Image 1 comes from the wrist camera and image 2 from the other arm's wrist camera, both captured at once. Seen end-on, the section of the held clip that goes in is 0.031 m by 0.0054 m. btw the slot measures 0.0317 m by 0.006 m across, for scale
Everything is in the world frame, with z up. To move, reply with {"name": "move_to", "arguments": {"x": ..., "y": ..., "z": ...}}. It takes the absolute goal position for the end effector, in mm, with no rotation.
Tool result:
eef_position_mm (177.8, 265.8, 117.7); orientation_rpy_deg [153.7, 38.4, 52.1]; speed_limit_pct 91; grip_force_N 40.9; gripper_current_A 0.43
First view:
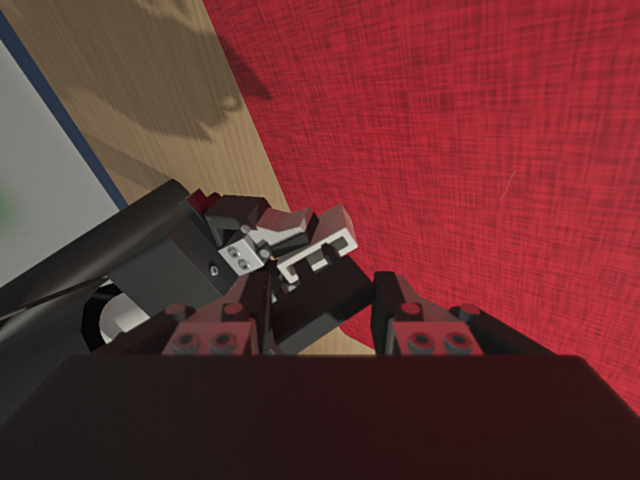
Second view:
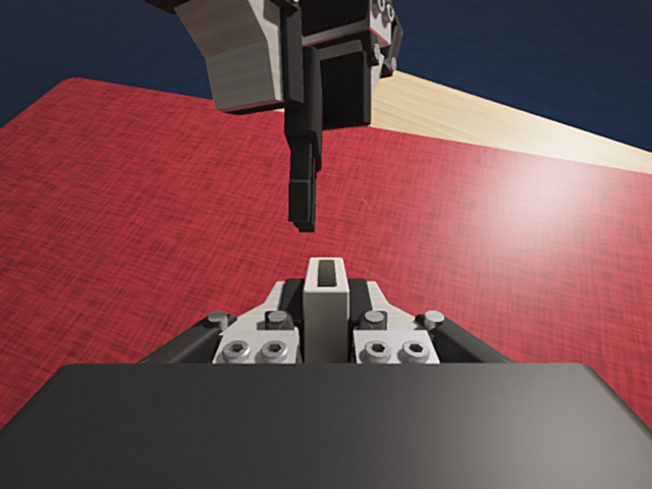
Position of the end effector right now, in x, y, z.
(177.8, 265.8, 117.7)
